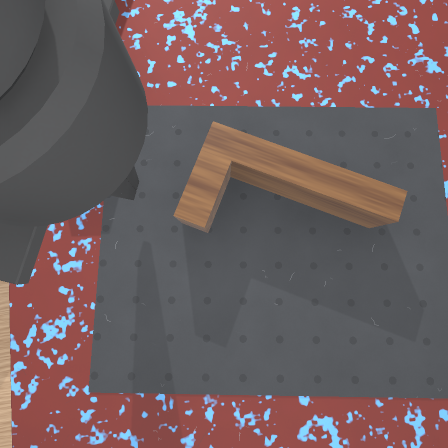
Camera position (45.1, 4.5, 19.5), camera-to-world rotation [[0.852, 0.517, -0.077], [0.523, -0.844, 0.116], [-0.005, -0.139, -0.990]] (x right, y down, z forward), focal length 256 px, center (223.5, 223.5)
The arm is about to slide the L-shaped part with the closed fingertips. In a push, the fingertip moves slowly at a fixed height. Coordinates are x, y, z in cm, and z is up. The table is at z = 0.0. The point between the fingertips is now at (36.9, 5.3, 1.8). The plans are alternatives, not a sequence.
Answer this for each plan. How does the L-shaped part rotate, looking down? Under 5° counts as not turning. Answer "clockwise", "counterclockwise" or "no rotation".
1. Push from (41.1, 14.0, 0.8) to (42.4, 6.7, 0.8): counterclockwise
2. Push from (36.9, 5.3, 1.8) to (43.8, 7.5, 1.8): counterclockwise
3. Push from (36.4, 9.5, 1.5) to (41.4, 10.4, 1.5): no rotation
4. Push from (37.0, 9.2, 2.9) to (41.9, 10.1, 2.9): no rotation
